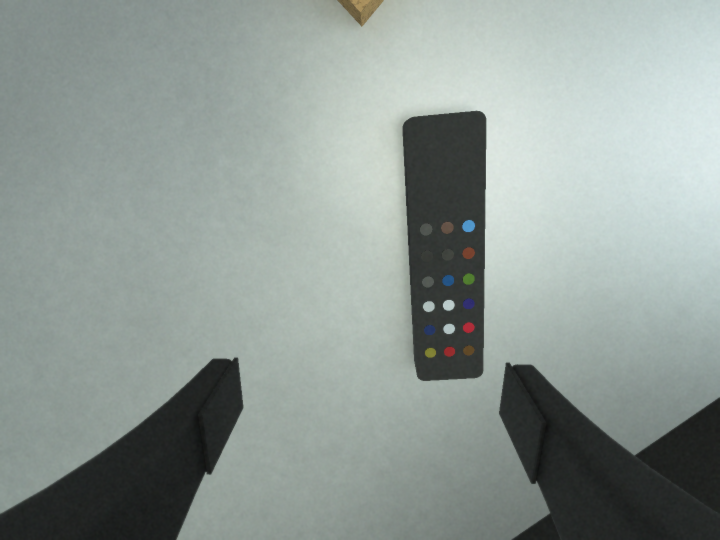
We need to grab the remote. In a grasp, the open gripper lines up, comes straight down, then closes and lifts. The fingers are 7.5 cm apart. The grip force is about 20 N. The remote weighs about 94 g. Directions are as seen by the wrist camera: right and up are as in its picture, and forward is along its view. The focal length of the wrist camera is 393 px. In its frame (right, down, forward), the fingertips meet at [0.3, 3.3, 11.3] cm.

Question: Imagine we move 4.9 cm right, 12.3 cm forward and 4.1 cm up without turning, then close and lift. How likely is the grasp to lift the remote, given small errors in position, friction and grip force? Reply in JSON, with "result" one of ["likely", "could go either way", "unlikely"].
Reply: {"result": "likely"}
